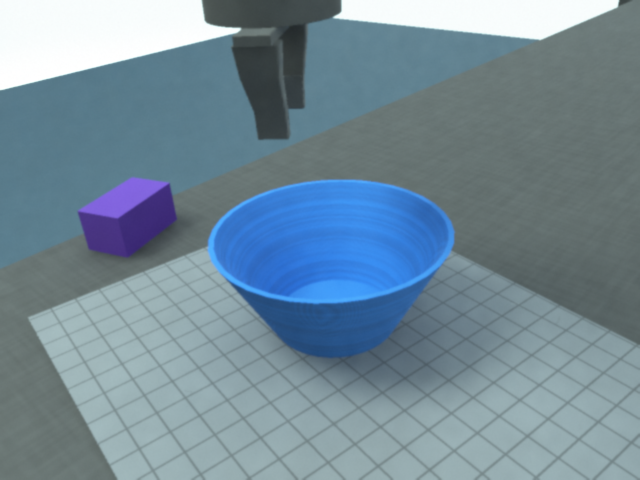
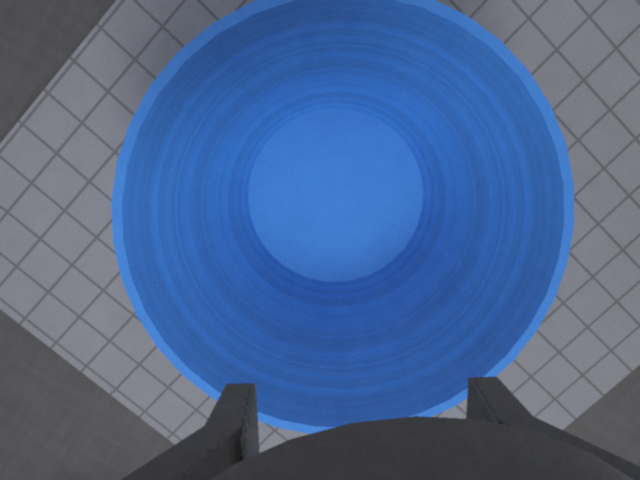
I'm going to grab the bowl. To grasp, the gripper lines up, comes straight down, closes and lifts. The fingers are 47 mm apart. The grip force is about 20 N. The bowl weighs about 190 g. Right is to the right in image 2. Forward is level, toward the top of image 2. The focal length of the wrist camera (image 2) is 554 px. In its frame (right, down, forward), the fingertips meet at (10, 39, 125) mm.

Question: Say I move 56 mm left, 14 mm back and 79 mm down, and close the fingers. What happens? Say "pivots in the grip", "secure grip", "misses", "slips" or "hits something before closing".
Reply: pivots in the grip

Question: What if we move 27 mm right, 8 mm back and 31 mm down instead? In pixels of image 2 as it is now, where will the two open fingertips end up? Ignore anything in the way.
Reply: (363, 380) and (527, 376)

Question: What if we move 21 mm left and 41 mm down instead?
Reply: (197, 342) and (356, 337)
